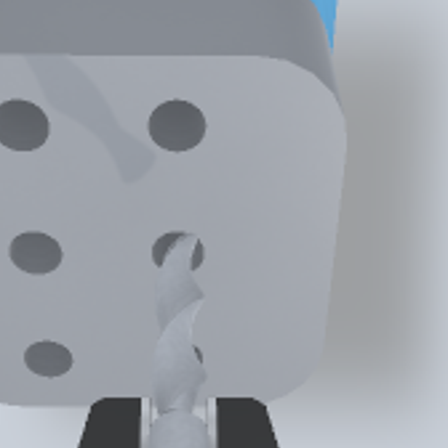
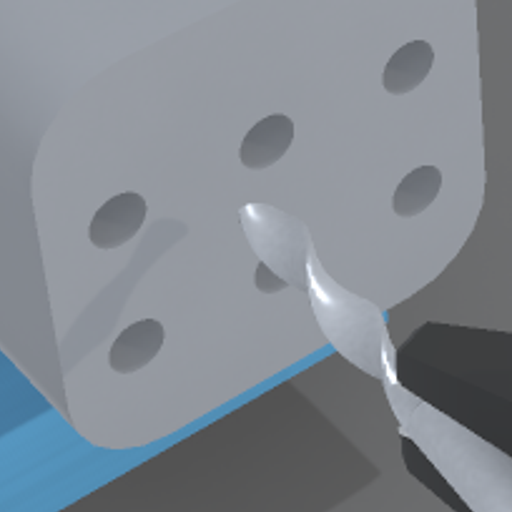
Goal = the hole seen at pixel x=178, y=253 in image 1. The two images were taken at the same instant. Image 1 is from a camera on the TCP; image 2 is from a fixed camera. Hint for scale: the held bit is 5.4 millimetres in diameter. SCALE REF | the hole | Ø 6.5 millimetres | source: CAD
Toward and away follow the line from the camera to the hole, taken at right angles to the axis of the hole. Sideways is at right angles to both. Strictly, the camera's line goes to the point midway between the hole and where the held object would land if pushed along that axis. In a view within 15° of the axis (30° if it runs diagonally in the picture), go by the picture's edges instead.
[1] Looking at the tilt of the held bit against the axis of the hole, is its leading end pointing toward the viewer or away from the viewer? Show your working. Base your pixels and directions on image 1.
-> If it were straight, the held bit would be seen about 36° from end-on
It's seen about 31° from end-on
Its back end leans 36 - 31 = 5° toward the viewer, so its leading end points away from the viewer
Answer: away

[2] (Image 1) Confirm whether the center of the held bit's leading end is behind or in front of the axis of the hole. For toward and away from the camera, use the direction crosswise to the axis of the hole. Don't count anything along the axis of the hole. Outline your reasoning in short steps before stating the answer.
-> Image 1: leading end at [180, 250], hole at [178, 253]
Image 2: leading end at [259, 214], hole at [267, 142]
Let g be the gap along the axis, d the offset away from image 1's camera, and s the offset to the right in image 1
s ≈ 0.2 mm
In image 1 it looks -0.4 mm out along the axis: 0.59 g + 0.81 d = -0.4
In image 2 it looks 5.6 mm across the axis (down is positive): -0.87 d - 0.49 s = 5.6
Solving: g = 8.3 mm, d = -6.5 mm
Answer: in front
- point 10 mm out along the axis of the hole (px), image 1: [177, 304]
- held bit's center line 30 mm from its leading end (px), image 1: [178, 419]
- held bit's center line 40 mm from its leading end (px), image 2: [479, 471]
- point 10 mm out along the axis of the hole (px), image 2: [325, 195]
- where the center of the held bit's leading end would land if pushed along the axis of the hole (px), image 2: [211, 169]
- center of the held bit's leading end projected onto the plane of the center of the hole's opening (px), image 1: [180, 208]

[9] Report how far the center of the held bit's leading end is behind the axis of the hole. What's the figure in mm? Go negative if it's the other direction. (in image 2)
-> -3.4
